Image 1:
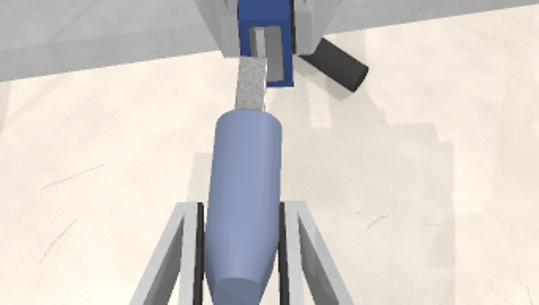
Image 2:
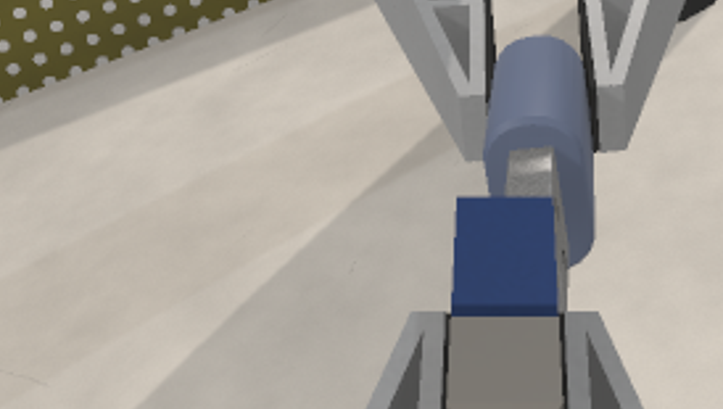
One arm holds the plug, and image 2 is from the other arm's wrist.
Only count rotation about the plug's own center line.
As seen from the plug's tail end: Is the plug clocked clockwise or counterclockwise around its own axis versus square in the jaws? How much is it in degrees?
Clockwise, 4 degrees

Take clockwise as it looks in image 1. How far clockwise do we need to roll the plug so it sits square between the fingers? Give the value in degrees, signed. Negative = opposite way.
-4
